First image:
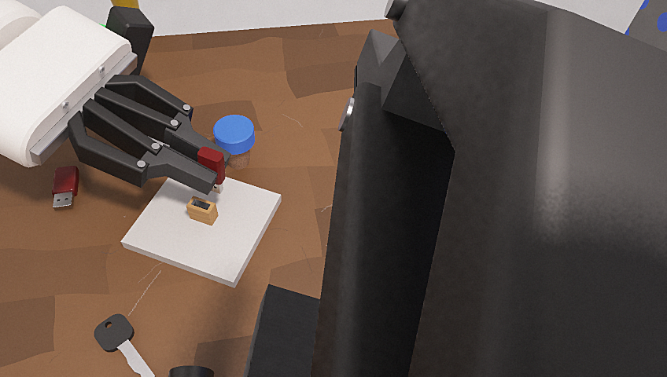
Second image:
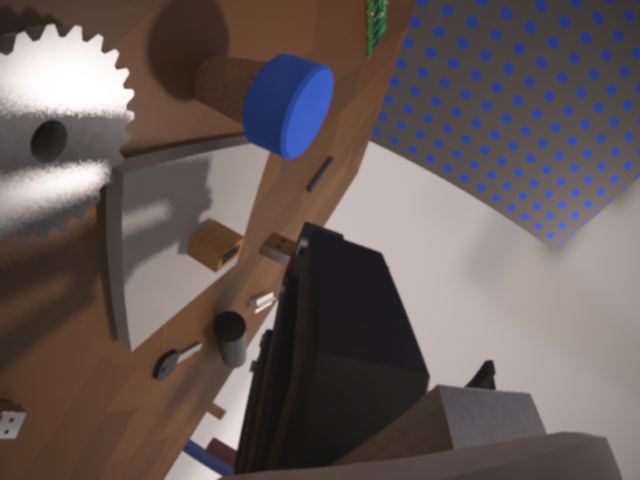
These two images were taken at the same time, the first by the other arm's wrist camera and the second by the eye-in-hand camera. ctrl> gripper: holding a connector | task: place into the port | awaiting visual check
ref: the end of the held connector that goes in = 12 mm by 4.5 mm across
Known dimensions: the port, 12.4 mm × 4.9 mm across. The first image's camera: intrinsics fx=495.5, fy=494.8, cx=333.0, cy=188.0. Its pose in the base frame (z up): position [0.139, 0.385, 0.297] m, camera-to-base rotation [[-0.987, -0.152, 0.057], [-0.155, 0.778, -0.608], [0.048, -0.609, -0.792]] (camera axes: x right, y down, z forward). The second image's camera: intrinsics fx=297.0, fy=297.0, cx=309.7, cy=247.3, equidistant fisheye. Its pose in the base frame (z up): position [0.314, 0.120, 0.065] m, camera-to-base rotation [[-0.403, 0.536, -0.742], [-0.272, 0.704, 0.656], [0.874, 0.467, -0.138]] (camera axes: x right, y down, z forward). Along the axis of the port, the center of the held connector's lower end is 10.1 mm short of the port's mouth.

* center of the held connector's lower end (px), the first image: (213, 188)
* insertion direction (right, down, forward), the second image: [-0.87, -0.47, 0.14]
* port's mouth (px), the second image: (230, 254)
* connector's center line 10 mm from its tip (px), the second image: (289, 252)
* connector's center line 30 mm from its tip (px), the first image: (211, 159)
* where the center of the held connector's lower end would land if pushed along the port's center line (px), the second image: (244, 230)

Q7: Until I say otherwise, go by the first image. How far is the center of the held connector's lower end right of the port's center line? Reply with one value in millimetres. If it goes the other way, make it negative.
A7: 10.6

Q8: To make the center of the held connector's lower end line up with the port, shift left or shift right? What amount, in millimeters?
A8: left, 10.6 mm
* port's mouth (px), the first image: (200, 204)
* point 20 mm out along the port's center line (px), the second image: (274, 279)
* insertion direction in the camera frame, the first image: [-0.05, 0.61, 0.79]
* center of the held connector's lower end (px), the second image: (266, 242)
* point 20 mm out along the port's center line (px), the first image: (195, 186)

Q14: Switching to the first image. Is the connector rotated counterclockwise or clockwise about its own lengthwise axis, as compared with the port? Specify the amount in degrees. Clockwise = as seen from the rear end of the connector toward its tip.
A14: 0.0°

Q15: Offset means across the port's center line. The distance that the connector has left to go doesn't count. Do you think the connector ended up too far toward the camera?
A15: No

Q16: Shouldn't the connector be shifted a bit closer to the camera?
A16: Yes
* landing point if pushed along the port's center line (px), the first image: (215, 197)
